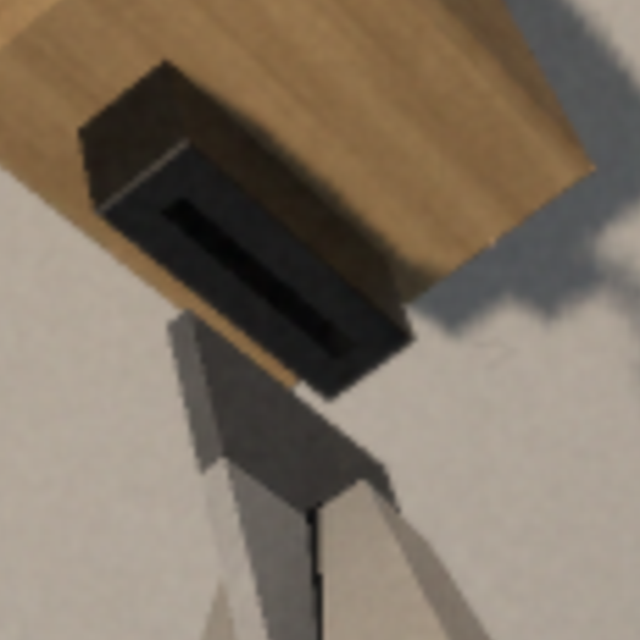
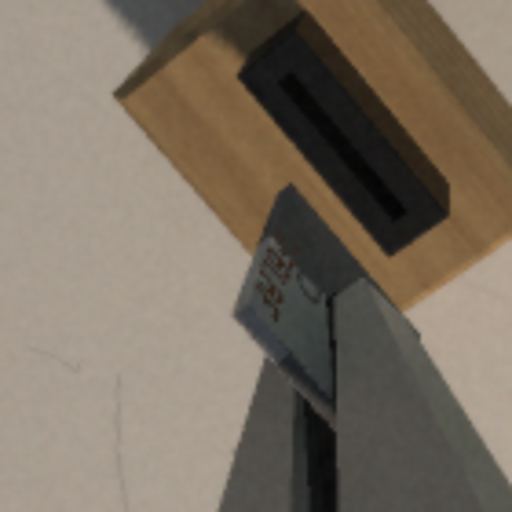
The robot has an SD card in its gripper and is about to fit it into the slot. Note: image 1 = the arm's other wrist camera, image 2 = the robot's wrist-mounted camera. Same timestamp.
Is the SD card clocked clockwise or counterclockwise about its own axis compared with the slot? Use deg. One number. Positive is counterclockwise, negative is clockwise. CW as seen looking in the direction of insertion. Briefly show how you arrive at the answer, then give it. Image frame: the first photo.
Across its leading end, its midline runs from (269, 405) to (291, 389)
Matched to the slot, that would run from (269, 405) to (291, 389)
So it's rolled about 0°
=> 0
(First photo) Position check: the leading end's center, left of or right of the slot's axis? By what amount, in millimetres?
1.2 mm left
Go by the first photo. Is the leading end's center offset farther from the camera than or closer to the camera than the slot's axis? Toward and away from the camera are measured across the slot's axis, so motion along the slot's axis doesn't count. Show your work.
The first photo: leading end at (280, 397), slot at (263, 282)
The second photo: leading end at (350, 264), slot at (343, 148)
Let g be the gap along the axis, d the offset away from the first photo's camera, and s the offset to the right in the first photo
s ≈ -1.2 mm
In the first photo it looks 8.7 mm out along the axis: 0.65 g + 0.76 d = 8.7
In the second photo it looks 12.8 mm out along the axis: 0.33 g - 0.85 d + 0.41 s = 12.8
Solving: g = 21.8 mm, d = -7.2 mm
=> Closer
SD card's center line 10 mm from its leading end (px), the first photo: (307, 490)
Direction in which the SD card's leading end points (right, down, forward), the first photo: [-0.18, -0.65, 0.74]
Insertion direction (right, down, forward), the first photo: [-0.18, -0.65, 0.74]
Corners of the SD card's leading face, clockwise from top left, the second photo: (277, 192), (291, 181), (420, 333), (406, 342)
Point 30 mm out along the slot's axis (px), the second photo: (320, 236)
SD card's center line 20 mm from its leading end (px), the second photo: (334, 343)
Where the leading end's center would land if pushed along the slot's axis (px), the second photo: (363, 197)
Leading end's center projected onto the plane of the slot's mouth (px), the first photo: (231, 223)
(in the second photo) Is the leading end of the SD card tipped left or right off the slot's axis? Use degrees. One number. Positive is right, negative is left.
0
